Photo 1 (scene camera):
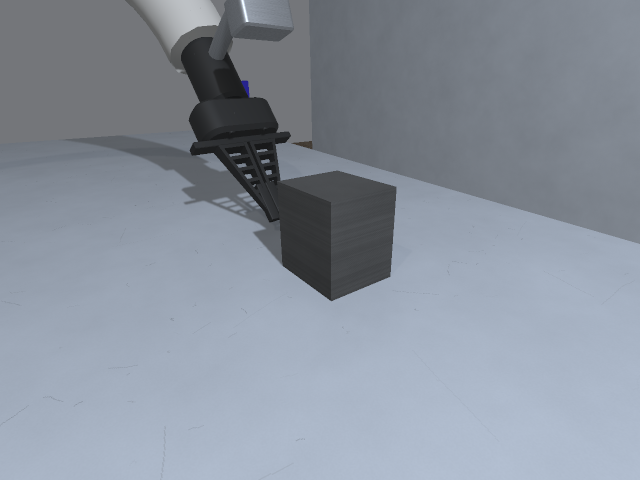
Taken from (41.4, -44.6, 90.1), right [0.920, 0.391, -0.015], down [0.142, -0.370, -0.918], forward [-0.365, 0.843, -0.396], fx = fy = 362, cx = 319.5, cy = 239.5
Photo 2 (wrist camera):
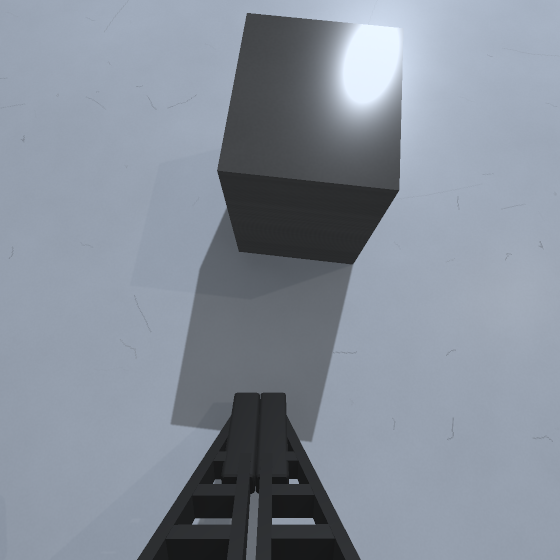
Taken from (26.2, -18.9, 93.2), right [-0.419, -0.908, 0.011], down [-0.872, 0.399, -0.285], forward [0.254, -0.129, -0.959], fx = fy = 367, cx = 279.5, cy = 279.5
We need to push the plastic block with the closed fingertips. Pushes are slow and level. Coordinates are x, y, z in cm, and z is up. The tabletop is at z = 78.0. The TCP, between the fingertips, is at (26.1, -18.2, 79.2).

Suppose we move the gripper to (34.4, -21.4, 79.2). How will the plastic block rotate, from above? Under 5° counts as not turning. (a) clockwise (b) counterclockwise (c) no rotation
a

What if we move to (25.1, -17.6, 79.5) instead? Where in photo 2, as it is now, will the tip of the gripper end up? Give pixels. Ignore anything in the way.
(254, 435)
